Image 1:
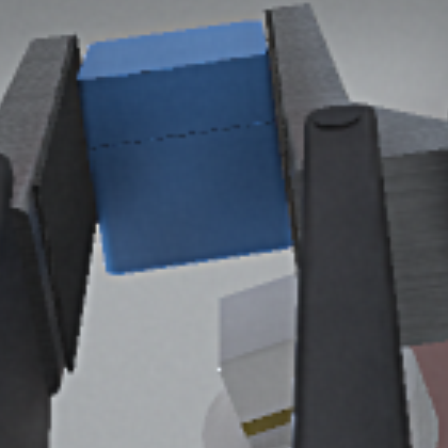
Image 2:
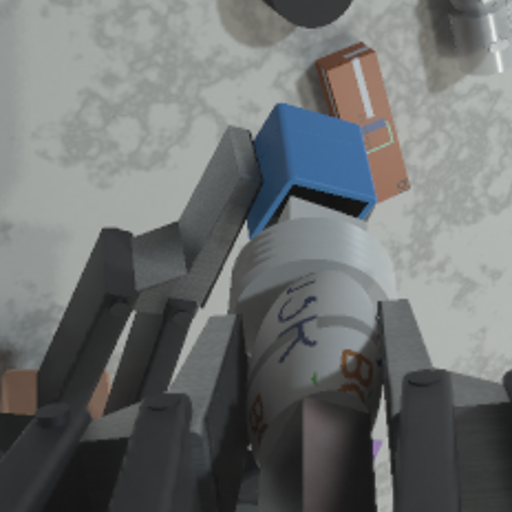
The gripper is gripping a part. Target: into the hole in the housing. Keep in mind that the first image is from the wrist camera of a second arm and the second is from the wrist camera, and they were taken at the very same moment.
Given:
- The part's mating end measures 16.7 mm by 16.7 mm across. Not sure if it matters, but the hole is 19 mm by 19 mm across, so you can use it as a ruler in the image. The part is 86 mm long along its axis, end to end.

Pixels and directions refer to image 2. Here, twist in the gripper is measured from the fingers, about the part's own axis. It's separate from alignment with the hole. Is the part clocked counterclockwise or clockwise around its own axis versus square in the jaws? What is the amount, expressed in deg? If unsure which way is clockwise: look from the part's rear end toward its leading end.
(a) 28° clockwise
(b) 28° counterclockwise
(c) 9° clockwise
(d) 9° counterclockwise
a
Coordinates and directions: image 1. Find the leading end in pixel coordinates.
[274, 310]
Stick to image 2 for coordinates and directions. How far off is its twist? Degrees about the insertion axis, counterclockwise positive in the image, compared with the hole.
+3
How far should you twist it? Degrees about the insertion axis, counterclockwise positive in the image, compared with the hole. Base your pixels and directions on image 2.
-3
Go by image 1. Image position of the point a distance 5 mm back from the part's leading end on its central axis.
[286, 340]
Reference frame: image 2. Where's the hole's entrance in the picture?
[312, 220]
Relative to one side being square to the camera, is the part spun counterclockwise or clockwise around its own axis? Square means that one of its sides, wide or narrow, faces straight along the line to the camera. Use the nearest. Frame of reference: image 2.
Clockwise
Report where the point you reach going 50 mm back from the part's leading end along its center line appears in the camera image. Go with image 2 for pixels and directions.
[314, 418]
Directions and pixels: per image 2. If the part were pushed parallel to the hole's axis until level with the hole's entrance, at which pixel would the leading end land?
[303, 180]
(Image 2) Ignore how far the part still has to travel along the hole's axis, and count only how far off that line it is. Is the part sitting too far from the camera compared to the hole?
No
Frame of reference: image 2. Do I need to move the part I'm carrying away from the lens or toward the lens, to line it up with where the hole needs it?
I need to move it away from the lens.
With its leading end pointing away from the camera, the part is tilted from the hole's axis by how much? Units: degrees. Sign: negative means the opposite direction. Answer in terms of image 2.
14
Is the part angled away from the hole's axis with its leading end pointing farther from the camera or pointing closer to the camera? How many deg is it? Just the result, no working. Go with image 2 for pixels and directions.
Farther, 14°
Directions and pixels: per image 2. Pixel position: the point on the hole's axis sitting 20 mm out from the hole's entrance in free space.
[324, 290]
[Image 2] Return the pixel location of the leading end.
[313, 237]
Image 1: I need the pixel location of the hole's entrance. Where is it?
[200, 232]
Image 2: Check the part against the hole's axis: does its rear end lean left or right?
Left
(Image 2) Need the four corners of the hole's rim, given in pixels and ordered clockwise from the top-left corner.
[293, 184], [369, 202], [330, 253], [257, 237]
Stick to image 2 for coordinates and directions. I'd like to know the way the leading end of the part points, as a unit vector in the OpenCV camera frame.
[-0.07, -0.59, 0.80]
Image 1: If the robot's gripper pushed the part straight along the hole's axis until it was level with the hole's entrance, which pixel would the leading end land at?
[258, 196]
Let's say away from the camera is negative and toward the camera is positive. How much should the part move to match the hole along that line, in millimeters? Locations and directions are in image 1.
+11.0 mm
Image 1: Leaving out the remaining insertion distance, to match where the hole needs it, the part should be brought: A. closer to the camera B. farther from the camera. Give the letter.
A
